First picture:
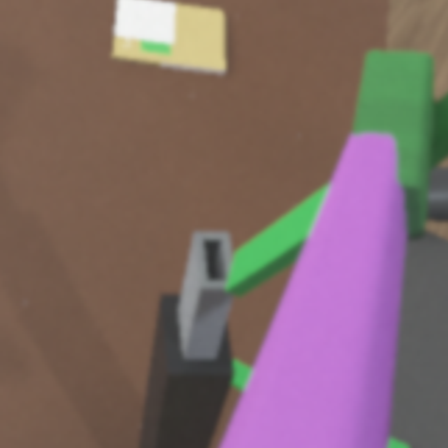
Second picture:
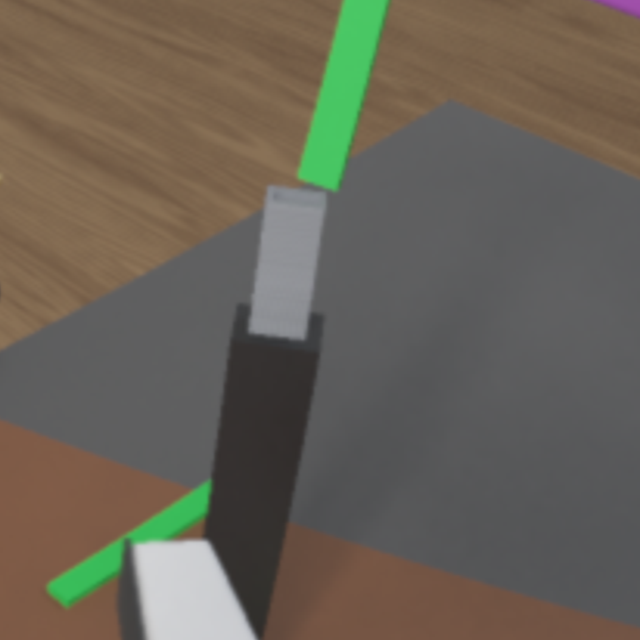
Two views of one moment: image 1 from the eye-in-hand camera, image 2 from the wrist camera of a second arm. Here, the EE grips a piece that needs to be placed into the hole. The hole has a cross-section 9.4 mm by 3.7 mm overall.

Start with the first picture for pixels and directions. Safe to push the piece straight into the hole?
No. Tilt the piece's tail end 20.6° left, pivoting on its leading end. Twist it 18.4° counterclockwise, as seen from its tail end. Move the piece 5 mm left and 3 mm farther from the camera. Then guide it straight in.
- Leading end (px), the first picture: (237, 274)
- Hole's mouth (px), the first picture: (214, 259)
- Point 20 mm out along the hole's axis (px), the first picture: (229, 202)
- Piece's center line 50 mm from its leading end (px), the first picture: (400, 160)
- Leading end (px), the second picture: (318, 183)
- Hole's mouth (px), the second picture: (296, 197)
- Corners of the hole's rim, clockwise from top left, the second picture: (274, 190), (319, 195), (318, 204), (273, 199)
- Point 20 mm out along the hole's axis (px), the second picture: (307, 111)
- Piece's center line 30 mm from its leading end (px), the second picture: (356, 43)
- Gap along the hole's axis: 2 mm
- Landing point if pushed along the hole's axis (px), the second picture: (317, 191)
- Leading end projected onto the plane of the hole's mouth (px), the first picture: (236, 279)
